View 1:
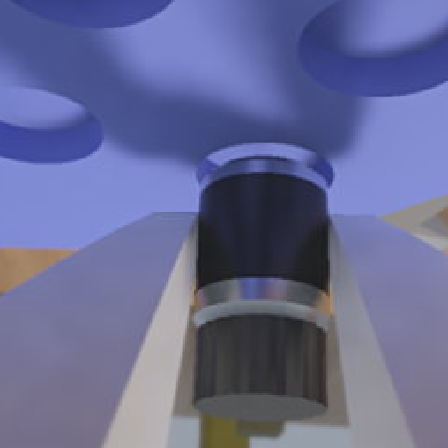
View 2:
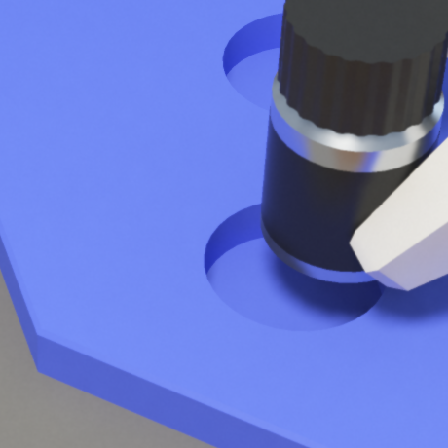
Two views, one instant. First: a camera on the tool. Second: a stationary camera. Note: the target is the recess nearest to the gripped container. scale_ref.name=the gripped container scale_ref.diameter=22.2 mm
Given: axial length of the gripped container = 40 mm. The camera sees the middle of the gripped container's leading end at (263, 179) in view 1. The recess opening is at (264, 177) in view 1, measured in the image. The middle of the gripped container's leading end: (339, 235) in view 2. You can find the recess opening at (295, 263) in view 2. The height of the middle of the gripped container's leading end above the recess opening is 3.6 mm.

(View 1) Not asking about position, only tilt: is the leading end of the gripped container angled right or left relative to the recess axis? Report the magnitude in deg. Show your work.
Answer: Leading end at (263, 179)
30 mm back along its center line: (260, 347)
If it were straight, that would be at (260, 347)
The difference has a component of 0.0 px right
At about 6.24 px/mm, that's 0.0 / 6.24 = 0.0 mm
Its rear end leans asin(0.0 / 30) = 0° that way
So: 0 degrees
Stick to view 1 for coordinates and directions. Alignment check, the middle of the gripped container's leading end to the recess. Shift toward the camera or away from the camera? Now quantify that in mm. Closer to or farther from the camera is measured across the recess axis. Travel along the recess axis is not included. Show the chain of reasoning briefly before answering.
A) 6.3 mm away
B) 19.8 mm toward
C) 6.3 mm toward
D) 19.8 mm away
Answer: View 1: leading end at (263, 179), recess at (264, 177)
View 2: leading end at (339, 235), recess at (295, 263)
Let g be the gap along the axis, d the offset away from view 1's camera, and s the offset to the right in view 1
s ≈ -0.2 mm
In view 1 it looks 0.4 mm out along the axis: 0.89 g + 0.45 d = 0.4
In view 2 it looks 5.6 mm across the axis (right is positive): -0.9 d + 0.43 s = 5.6
Solving: g = 3.6 mm, d = -6.3 mm
So: A
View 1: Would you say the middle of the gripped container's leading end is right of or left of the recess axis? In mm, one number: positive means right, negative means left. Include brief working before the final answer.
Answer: Leading end at (263, 179), recess at (264, 177)
Gap along the axis ≈ 3.6 mm
Pushed straight in, it lands at (264, 161)
Its miss has a component of 0.9 px left
Scale that way ≈ 5.56 px/mm
Offset = 0.9 / 5.56 = 0.2 mm
So: -0.2
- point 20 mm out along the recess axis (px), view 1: (262, 280)
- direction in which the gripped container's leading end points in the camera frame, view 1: [0.04, -0.92, 0.40]
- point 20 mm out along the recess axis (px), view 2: (307, 157)
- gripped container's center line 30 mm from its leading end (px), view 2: (360, 69)
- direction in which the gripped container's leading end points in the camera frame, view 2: [0.02, 0.73, 0.68]
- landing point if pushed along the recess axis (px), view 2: (337, 253)
